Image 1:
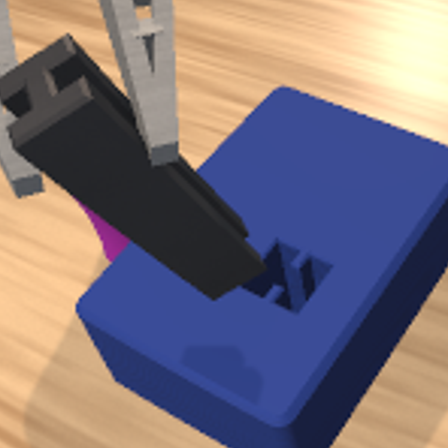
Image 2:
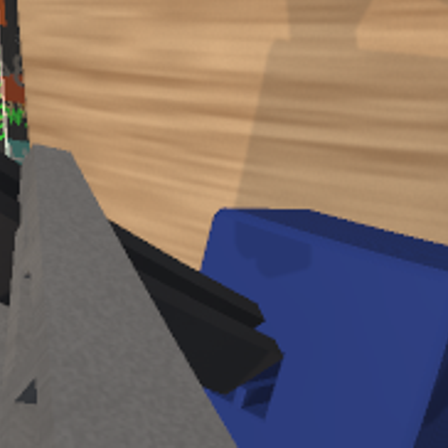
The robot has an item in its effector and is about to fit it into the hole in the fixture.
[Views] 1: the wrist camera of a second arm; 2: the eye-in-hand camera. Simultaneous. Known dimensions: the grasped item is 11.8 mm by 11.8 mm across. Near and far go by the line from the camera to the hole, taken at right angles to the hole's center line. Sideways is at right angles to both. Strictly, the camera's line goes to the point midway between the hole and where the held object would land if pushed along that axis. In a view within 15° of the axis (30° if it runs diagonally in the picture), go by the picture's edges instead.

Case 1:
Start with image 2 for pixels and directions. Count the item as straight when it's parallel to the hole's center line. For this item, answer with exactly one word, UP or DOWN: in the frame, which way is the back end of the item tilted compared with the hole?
UP

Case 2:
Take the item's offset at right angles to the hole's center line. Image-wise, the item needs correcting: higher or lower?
Lower

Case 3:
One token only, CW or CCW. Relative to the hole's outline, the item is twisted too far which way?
CW

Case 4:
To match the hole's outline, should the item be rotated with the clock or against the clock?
against

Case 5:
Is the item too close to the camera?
Yes.

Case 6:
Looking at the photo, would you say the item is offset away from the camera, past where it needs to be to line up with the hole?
No
